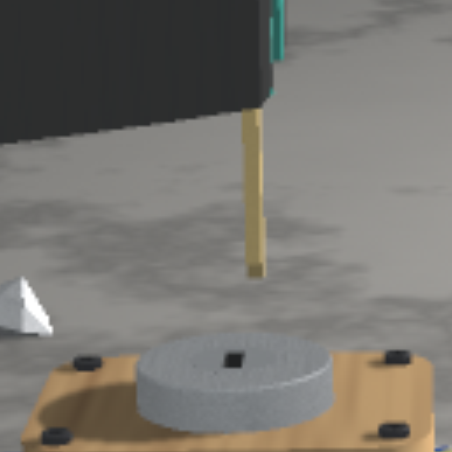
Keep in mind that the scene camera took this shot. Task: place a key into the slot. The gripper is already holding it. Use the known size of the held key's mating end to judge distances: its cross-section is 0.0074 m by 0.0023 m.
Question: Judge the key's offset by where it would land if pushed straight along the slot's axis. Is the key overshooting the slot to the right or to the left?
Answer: right
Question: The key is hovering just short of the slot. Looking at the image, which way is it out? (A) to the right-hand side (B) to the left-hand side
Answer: A
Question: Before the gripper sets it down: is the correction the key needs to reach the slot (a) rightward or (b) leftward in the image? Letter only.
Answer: b
